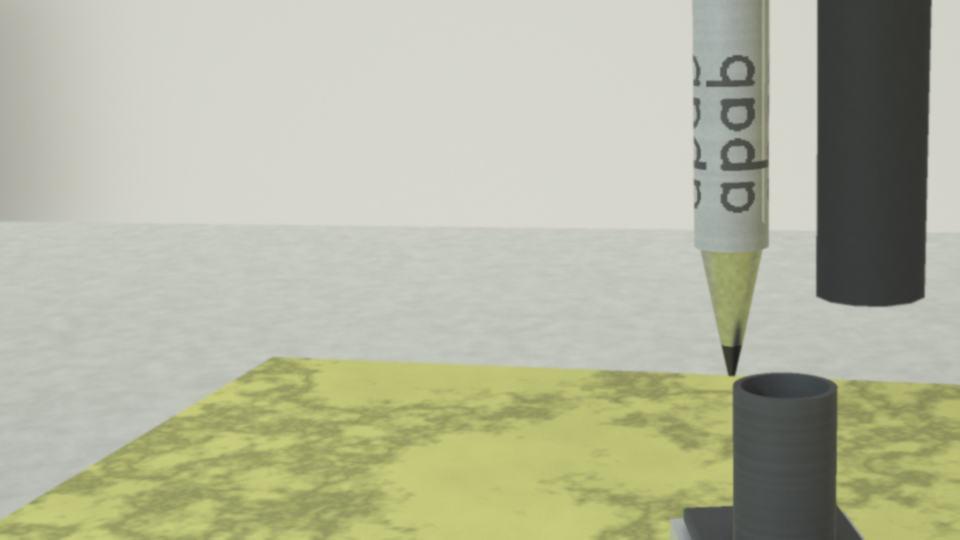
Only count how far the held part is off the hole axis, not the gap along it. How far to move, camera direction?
5.8 mm toward the camera.
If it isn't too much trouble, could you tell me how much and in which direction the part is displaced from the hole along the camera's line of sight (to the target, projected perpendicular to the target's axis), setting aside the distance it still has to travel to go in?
5.8 mm away from the camera
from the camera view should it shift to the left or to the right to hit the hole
to the right
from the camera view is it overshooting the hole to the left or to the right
to the left
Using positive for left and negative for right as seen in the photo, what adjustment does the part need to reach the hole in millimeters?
-9.4 mm
